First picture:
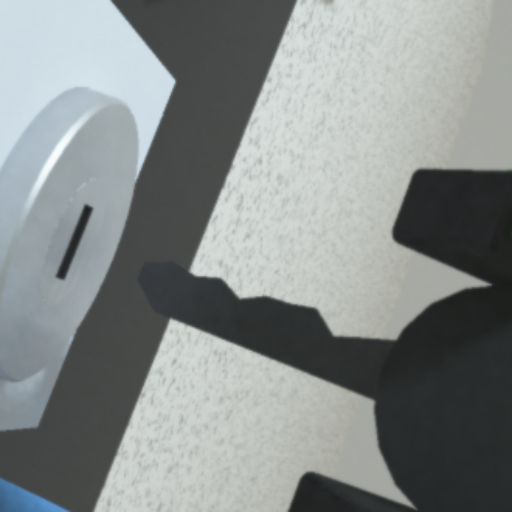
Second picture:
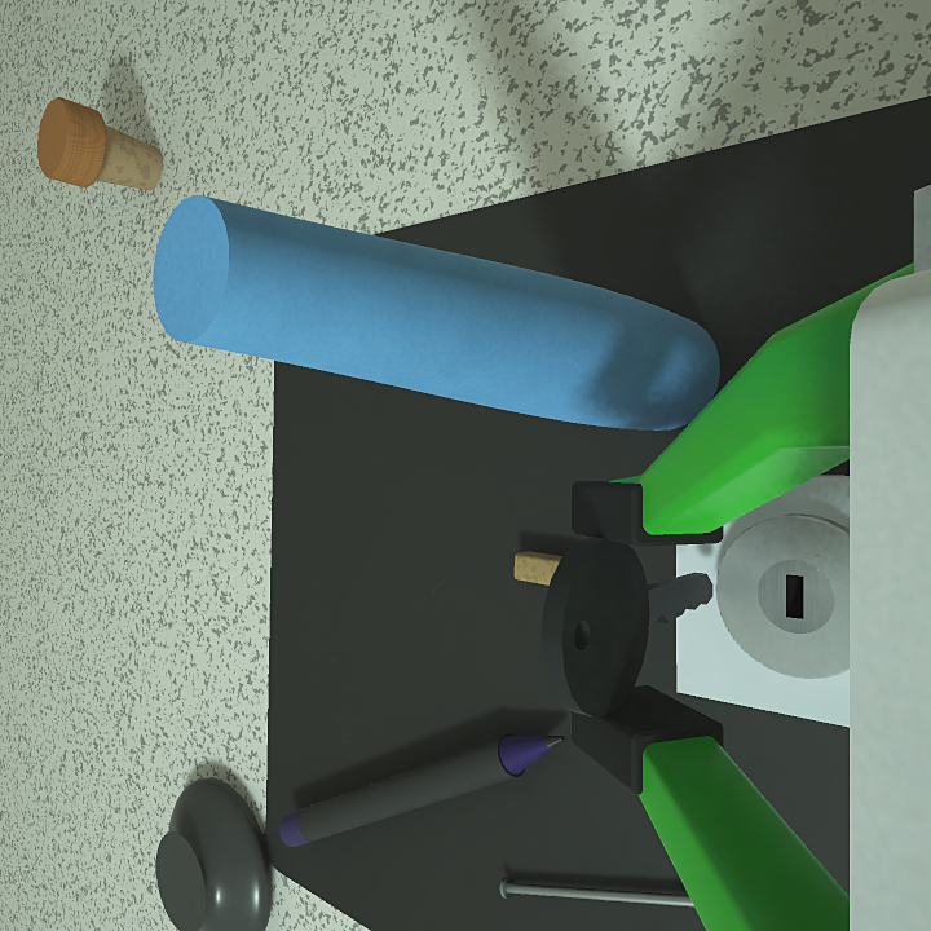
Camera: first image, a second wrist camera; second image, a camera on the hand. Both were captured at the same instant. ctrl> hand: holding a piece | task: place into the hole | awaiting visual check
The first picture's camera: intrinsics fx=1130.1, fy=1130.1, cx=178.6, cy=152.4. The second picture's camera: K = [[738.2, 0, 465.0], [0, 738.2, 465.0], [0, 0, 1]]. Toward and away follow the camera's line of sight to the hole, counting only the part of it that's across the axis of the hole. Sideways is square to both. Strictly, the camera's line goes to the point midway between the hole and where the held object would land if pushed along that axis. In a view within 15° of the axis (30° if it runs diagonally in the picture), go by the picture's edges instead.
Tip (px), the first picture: (143, 272)
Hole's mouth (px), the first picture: (74, 242)
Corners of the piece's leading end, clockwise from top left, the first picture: (144, 262), (149, 264), (142, 282), (137, 280)
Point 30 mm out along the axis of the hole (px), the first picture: (374, 360)
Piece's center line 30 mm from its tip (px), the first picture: (414, 379)
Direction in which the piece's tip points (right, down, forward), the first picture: [-0.91, -0.33, 0.27]
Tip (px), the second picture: (707, 589)
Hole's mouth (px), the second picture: (795, 596)
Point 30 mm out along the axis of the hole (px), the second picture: (732, 625)
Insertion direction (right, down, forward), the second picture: [0.64, 0.00, 0.76]
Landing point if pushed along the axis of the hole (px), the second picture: (714, 587)
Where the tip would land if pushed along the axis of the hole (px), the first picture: (113, 260)
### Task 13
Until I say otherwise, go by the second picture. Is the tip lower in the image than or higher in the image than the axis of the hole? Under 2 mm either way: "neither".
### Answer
Higher
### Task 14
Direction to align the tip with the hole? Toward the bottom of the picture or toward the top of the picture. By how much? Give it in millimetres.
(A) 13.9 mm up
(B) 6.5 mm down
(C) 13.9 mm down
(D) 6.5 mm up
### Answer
B
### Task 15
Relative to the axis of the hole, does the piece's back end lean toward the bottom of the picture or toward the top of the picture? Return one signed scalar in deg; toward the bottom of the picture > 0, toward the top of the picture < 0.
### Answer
0
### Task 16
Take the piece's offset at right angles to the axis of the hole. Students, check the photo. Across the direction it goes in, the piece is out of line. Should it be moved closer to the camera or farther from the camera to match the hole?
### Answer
Closer
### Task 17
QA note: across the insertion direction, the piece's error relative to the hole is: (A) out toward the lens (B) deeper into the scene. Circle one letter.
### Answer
B
